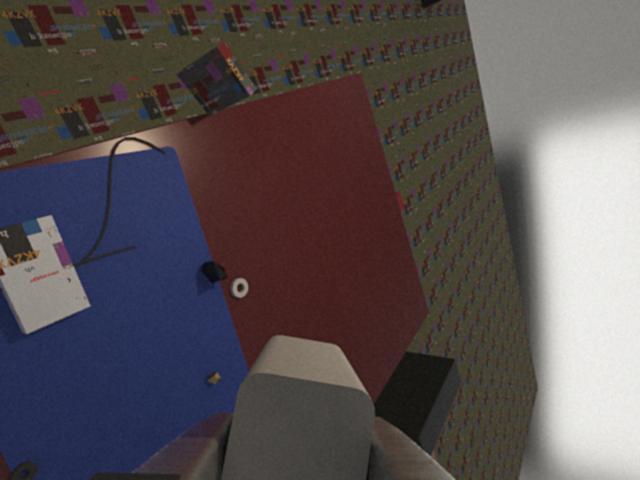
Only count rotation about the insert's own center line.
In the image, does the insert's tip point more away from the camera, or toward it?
away
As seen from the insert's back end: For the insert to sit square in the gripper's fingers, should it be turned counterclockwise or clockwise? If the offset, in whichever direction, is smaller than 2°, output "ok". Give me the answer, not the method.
counterclockwise
